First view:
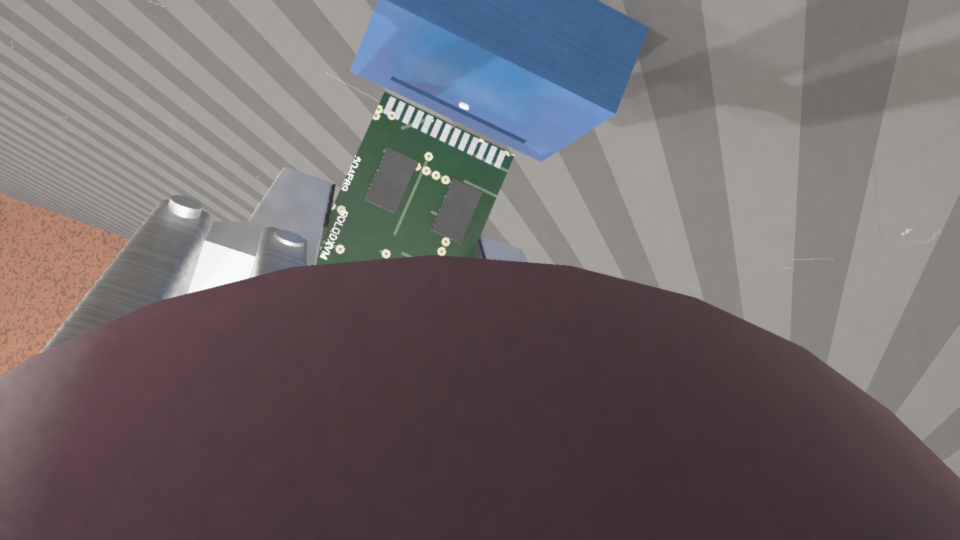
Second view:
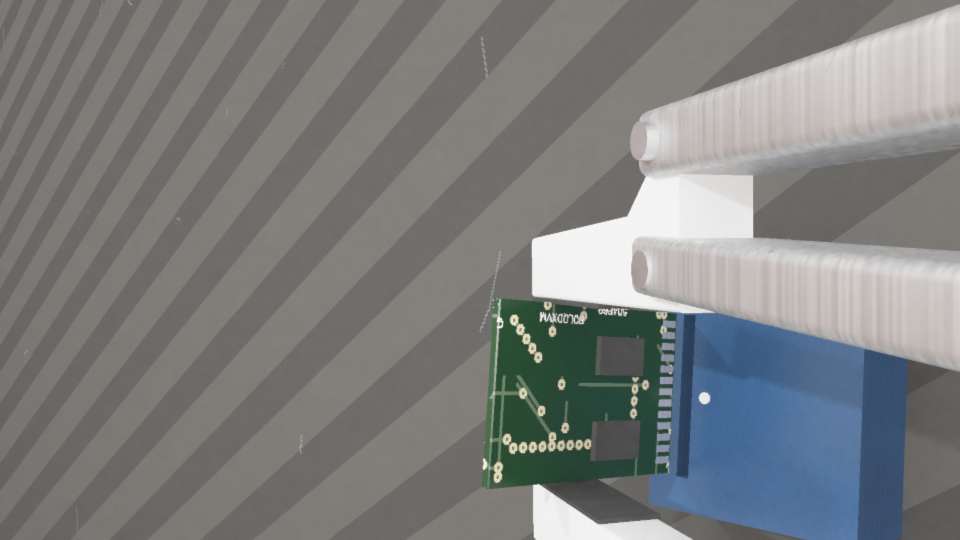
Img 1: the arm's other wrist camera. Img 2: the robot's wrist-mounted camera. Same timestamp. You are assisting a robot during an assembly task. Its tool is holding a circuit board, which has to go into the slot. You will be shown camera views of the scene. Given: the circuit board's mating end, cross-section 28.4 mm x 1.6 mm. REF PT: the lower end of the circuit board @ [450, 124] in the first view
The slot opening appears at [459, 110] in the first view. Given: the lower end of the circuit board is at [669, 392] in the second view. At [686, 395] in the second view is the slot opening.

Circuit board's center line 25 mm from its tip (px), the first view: [399, 239]
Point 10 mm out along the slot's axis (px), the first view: [440, 156]
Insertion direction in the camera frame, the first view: [0.36, -0.91, 0.18]
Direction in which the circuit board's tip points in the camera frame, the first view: [0.38, -0.91, 0.13]
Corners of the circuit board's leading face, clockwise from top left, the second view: [670, 313], [677, 313], [669, 472], [662, 471]
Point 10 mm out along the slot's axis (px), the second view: [653, 396]
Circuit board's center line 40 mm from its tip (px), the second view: [505, 392]
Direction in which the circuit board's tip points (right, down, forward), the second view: [0.76, 0.08, 0.65]
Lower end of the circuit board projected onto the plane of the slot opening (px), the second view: [678, 392]
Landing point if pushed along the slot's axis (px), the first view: [455, 111]
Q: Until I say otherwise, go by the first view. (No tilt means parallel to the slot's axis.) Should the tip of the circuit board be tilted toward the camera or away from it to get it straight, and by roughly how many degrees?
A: Away from the camera, 3°
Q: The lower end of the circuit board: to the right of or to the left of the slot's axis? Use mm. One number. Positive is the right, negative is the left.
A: -0.7
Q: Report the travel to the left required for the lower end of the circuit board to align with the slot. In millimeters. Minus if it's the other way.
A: -0.7
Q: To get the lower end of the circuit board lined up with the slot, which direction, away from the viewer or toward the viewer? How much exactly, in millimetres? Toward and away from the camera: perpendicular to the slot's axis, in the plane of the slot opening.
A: Toward, 1.5 mm
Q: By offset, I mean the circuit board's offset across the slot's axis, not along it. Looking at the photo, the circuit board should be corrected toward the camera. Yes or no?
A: Yes
